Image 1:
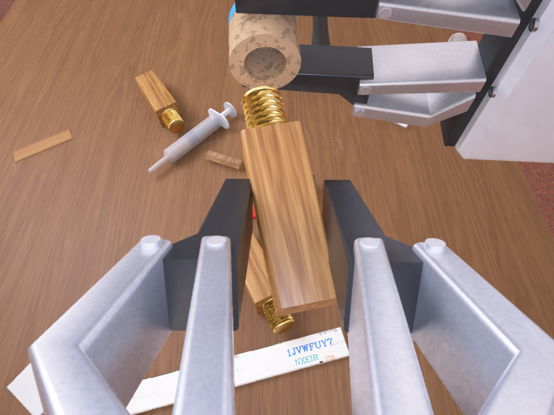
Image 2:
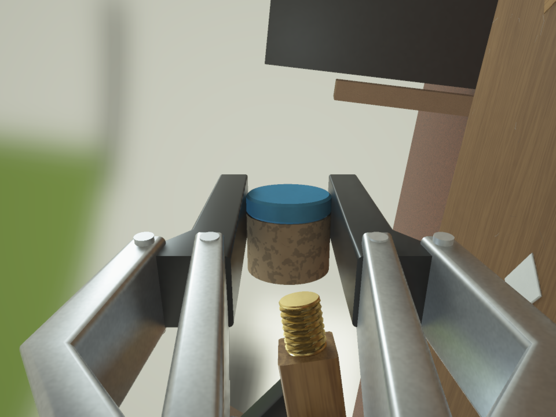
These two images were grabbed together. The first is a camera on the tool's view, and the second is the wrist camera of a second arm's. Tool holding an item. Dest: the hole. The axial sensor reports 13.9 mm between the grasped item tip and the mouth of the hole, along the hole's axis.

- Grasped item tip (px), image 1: [261, 97]
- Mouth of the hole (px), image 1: [265, 64]
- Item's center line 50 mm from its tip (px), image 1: [286, 215]
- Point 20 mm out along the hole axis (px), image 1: [267, 101]
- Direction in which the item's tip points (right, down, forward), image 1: [-0.19, -0.92, 0.34]
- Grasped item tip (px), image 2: [298, 298]
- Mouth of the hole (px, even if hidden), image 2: [288, 266]
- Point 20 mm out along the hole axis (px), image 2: [287, 316]
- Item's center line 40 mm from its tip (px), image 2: [314, 397]
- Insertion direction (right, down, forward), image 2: [0.00, -0.96, -0.28]
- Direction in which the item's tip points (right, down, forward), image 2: [-0.15, -0.98, -0.15]
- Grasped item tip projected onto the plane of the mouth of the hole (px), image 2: [299, 263]
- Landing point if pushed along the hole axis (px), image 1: [259, 72]
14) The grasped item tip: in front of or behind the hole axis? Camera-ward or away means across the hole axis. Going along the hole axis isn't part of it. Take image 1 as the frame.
Behind
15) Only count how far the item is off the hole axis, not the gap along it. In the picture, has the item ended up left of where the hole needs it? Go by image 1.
Yes
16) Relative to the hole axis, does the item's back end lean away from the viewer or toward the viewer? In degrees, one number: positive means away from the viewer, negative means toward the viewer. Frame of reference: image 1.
+9
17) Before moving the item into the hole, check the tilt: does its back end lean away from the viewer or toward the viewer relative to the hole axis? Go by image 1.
Away
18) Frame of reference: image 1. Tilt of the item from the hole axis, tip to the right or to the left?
Left
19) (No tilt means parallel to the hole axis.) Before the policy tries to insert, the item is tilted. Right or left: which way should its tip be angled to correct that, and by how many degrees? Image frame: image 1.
Right, 8 degrees
